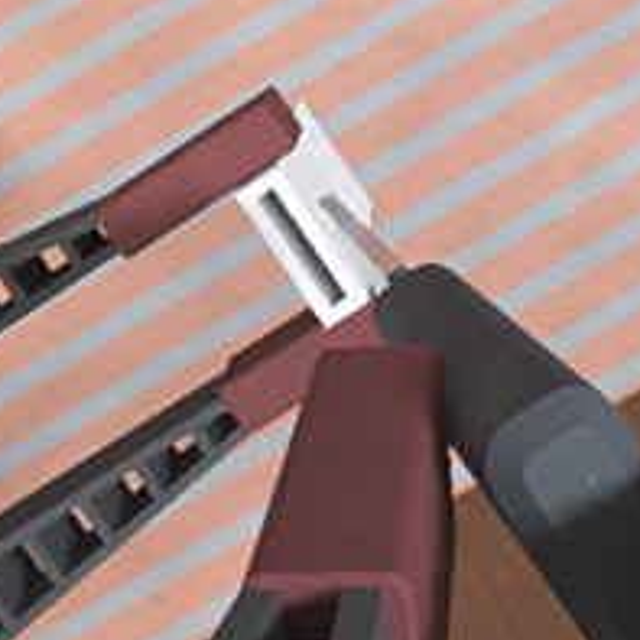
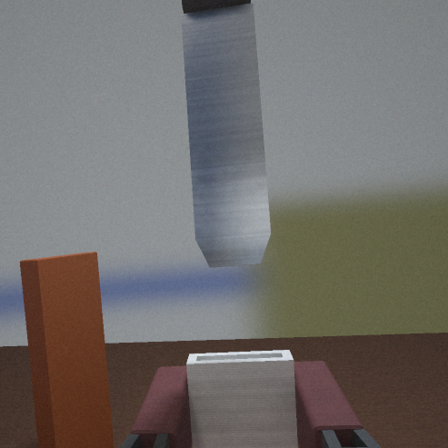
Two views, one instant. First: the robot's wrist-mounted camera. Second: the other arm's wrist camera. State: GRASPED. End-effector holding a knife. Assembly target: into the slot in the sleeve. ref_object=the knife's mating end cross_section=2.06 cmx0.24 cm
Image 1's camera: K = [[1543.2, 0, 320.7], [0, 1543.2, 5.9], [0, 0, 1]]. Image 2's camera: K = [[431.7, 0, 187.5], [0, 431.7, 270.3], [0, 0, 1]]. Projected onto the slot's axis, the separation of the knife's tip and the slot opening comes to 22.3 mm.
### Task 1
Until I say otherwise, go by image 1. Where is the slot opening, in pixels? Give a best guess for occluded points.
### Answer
(301, 248)

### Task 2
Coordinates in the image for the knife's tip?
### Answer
(355, 249)

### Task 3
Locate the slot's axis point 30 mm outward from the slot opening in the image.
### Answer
(291, 301)

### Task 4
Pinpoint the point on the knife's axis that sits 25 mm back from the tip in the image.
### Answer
(379, 277)

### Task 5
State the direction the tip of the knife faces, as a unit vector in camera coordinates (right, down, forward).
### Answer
[-0.11, 0.01, 0.99]

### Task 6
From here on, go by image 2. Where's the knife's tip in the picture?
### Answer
(234, 265)

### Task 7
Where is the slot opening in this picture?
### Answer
(239, 356)

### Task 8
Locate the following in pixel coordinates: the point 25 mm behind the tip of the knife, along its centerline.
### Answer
(228, 176)

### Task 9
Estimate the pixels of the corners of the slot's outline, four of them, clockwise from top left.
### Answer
(197, 356), (281, 352), (283, 357), (196, 360)

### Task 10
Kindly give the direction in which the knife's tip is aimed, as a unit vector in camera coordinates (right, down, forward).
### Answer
[0.06, 1.00, -0.07]

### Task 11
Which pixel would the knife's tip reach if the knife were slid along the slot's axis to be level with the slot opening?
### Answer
(239, 344)

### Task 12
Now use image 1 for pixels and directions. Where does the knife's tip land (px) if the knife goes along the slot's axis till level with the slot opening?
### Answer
(357, 214)

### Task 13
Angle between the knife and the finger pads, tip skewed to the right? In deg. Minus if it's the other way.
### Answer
-14

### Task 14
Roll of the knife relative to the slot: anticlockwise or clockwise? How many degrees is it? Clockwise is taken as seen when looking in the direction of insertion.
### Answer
2° clockwise

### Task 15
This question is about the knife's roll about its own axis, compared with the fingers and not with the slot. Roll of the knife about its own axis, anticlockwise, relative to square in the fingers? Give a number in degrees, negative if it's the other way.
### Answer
+29

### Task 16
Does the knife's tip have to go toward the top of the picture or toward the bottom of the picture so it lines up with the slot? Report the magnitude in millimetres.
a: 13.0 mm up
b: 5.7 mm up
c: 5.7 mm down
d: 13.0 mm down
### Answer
c

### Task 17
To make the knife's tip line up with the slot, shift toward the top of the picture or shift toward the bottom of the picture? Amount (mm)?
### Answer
5.7 mm down

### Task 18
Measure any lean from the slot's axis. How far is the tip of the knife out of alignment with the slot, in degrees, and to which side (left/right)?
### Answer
8 degrees, left

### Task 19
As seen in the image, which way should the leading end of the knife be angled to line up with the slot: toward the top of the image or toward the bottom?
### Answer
top

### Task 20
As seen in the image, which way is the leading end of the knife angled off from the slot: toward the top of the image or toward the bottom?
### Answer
bottom

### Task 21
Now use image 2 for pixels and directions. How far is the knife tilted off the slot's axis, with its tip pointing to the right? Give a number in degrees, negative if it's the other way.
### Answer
+1
